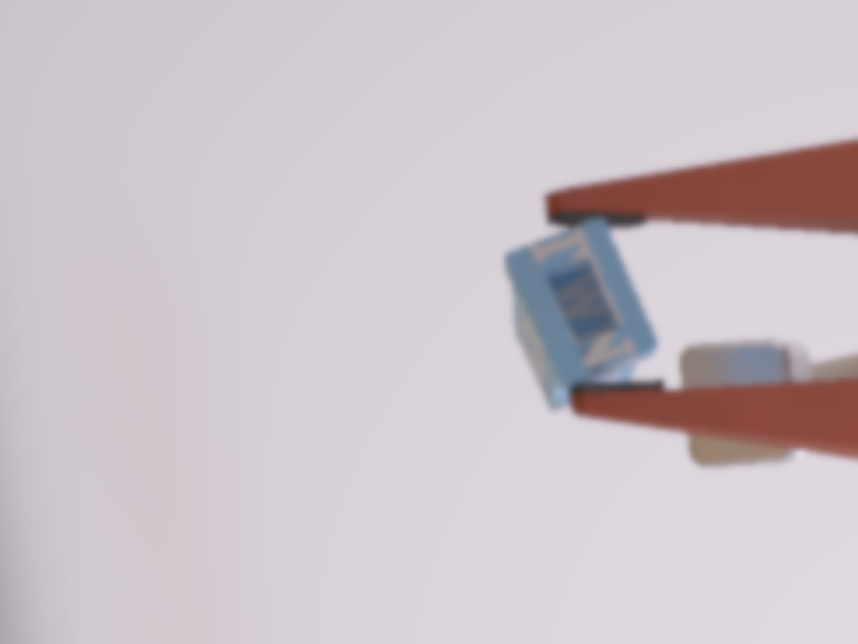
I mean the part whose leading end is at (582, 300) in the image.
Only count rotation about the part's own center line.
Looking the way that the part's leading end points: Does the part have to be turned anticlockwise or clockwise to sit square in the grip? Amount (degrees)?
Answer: 17° anticlockwise
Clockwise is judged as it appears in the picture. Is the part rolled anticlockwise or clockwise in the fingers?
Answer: Anticlockwise
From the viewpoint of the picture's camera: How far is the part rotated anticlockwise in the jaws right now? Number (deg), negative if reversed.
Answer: 17
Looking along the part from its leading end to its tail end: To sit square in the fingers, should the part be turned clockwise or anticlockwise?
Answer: Clockwise
